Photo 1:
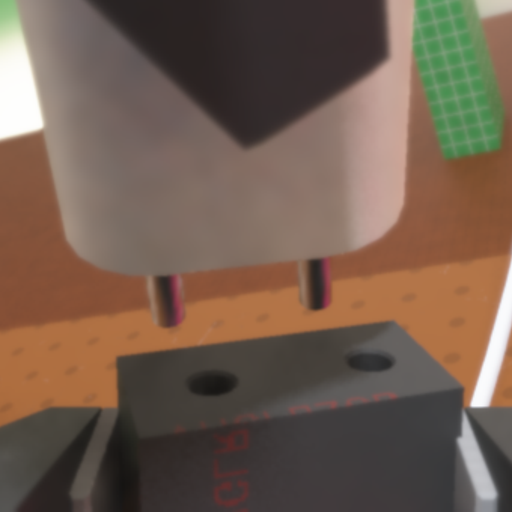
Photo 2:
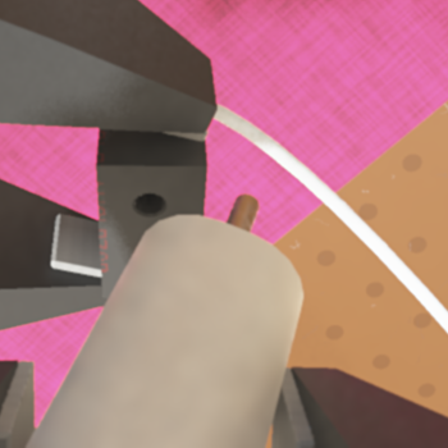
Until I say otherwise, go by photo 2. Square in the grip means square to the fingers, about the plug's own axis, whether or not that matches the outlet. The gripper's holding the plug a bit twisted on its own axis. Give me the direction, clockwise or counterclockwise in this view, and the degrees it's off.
Clockwise, 12°
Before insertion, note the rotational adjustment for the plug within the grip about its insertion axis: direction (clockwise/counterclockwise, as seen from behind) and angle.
Counterclockwise, 12°
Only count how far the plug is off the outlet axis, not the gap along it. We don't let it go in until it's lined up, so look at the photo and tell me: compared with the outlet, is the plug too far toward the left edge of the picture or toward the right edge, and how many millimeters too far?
Toward the right edge, 15.1 mm
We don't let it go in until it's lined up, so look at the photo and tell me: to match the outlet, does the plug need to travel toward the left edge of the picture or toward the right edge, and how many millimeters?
Toward the left edge, 15.1 mm
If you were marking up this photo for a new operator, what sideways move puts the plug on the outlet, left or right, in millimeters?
Left, 15.1 mm
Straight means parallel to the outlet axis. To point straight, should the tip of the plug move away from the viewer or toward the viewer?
toward
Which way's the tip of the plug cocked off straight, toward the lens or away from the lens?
Away
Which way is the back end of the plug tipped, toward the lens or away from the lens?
Toward the lens
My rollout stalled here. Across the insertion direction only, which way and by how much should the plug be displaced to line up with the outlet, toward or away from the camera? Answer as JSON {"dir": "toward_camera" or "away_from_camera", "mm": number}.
{"dir": "away_from_camera", "mm": 0.8}
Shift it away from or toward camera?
Away
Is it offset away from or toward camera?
Toward
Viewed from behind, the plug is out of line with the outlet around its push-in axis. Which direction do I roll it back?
Counterclockwise
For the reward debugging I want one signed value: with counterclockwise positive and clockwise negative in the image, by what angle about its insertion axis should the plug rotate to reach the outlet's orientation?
10°
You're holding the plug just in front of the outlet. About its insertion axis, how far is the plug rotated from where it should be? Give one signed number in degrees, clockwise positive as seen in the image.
+10°
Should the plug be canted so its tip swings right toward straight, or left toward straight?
Left
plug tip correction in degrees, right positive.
-19
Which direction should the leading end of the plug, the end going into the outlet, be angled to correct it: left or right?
left
